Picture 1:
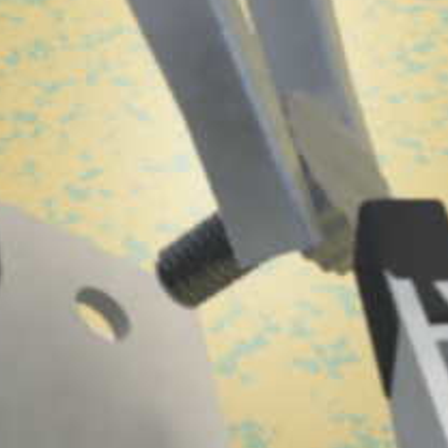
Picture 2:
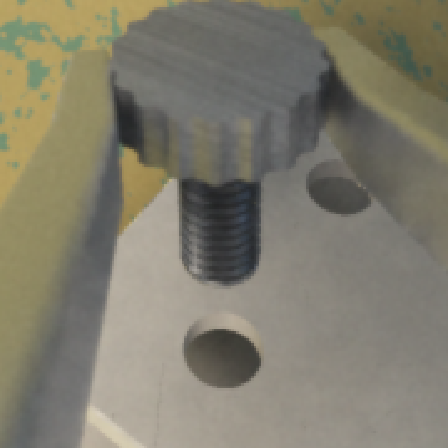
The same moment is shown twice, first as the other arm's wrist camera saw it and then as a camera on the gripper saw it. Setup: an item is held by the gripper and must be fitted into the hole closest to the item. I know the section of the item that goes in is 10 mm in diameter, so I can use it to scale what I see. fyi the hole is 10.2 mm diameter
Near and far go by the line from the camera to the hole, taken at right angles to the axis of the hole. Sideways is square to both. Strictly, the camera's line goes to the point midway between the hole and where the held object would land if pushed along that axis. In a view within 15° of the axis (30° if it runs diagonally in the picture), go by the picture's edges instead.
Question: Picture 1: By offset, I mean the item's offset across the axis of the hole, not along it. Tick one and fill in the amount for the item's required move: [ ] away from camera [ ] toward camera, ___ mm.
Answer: Away from camera, 0.9 mm
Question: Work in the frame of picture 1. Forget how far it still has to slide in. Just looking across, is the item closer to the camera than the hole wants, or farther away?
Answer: closer
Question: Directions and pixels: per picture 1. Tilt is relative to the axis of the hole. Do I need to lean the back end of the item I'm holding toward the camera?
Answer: No.
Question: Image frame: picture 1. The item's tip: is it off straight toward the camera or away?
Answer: Away, by 2°.
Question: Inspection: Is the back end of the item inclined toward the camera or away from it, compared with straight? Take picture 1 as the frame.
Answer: The back end is inclined 2° toward the camera.
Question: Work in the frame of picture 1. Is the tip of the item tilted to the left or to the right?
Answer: The tip is tilted to the left.
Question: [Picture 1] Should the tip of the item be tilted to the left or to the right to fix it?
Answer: The tip should be tilted to the right.
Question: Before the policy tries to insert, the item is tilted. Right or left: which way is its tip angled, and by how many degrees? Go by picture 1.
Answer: Left, 9 degrees
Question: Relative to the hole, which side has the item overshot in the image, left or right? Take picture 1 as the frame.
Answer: Right
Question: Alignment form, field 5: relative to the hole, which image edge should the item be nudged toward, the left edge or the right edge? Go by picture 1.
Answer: Left edge
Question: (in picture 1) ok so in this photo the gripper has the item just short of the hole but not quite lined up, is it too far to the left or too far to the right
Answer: too far to the right
